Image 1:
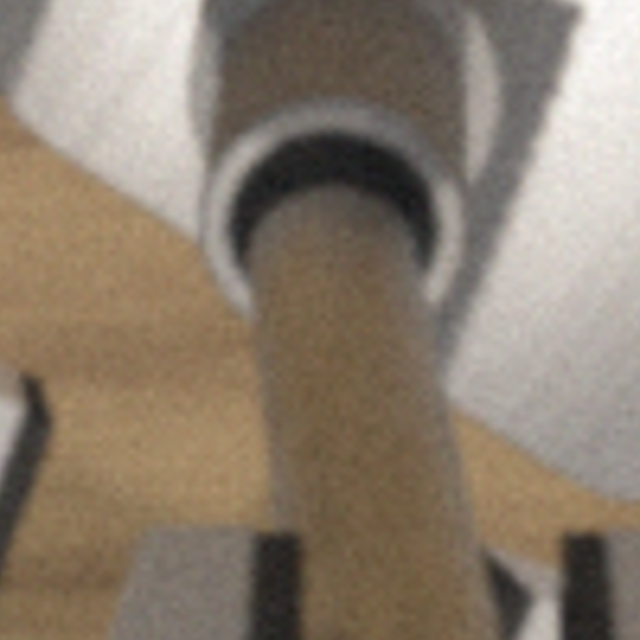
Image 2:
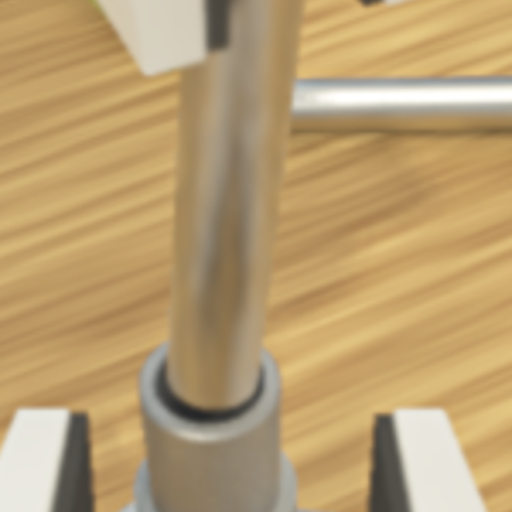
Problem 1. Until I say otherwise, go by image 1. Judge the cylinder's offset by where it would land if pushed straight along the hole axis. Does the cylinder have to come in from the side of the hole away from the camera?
Yes
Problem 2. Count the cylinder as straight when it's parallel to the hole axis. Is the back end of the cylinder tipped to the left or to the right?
right
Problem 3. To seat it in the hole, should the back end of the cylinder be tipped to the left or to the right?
left
